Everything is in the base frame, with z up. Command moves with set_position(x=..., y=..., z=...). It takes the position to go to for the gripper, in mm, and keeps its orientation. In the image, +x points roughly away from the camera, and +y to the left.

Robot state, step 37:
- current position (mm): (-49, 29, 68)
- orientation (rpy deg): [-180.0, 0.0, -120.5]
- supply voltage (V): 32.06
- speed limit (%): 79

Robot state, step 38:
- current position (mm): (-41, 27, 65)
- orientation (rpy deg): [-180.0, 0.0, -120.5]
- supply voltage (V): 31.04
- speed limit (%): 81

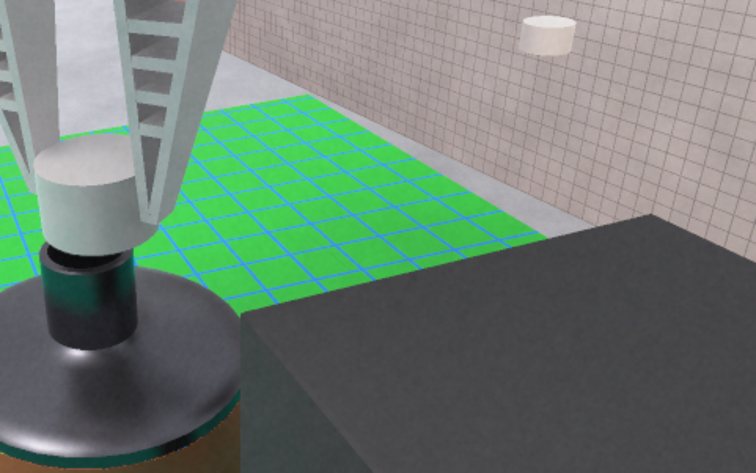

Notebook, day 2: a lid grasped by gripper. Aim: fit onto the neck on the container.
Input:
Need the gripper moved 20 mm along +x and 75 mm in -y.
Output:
set_position(x=-21, y=-48, z=65)

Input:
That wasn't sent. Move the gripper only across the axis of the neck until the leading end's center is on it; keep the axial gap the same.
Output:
set_position(x=-38, y=31, z=65)
